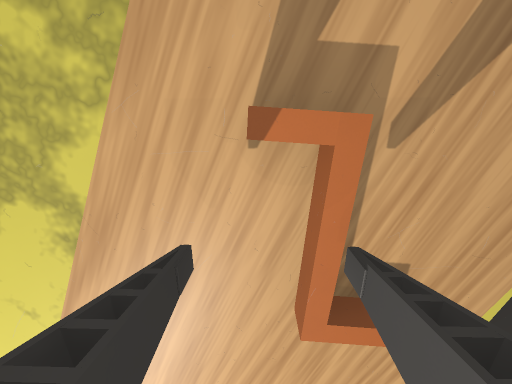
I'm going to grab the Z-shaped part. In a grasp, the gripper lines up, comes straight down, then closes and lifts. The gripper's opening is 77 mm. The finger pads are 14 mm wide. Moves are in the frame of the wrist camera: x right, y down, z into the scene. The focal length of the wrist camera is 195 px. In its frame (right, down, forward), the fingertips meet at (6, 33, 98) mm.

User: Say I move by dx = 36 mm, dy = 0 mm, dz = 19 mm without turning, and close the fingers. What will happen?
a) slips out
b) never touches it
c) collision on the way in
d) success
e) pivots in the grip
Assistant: d

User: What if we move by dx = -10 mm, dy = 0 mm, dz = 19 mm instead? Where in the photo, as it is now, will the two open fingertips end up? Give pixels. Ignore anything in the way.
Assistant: (186, 246) and (314, 248)

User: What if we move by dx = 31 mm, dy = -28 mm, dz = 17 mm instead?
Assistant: (253, 201) and (383, 202)

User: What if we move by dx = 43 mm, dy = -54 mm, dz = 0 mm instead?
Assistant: (277, 152) and (431, 152)

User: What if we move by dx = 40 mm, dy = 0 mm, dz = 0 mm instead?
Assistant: (271, 257) and (426, 259)

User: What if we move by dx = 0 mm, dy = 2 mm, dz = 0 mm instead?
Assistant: (192, 261) and (345, 263)

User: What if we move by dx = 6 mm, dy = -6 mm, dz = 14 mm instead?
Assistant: (210, 239) and (344, 240)

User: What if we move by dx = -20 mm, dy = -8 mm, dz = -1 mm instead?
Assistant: (153, 242) and (306, 244)
